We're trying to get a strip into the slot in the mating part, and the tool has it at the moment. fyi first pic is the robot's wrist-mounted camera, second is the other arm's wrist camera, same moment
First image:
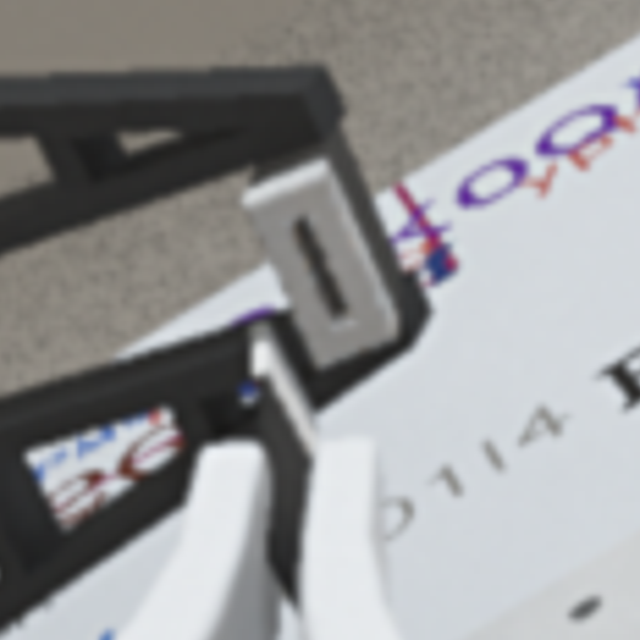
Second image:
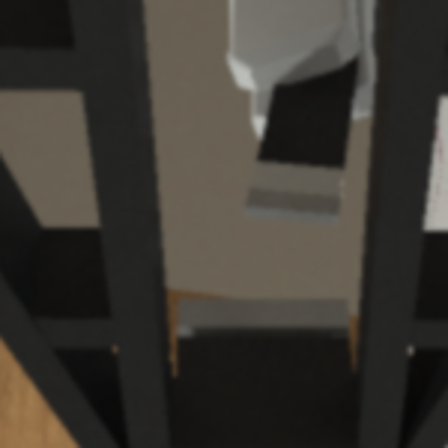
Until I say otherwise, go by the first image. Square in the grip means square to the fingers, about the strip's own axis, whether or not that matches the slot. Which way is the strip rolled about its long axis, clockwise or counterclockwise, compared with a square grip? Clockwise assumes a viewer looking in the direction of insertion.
Counterclockwise
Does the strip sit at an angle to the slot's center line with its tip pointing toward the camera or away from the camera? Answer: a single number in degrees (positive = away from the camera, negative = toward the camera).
-3
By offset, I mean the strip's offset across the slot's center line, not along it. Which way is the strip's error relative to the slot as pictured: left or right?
Left
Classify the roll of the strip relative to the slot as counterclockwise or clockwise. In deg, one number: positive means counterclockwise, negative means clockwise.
2
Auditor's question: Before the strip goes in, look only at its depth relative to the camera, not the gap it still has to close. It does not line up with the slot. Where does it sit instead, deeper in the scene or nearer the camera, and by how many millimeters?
Deeper in the scene, 4.5 mm
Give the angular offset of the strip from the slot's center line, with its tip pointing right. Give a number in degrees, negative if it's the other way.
-6
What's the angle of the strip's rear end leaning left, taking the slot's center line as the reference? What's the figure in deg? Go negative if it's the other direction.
-6
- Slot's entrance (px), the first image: [320, 272]
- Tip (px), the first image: [283, 371]
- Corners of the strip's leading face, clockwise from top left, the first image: [251, 326], [264, 320], [315, 416], [302, 421]
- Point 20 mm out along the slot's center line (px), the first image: [308, 347]
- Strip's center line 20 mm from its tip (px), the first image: [291, 480]
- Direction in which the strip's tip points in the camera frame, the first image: [-0.11, -0.48, 0.87]
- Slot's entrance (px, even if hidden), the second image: [263, 328]
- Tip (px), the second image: [291, 215]
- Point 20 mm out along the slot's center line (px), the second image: [263, 217]
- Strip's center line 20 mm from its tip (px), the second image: [307, 129]
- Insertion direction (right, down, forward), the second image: [0.06, 0.69, -0.72]
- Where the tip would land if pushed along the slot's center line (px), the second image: [293, 296]
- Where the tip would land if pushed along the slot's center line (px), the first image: [294, 317]
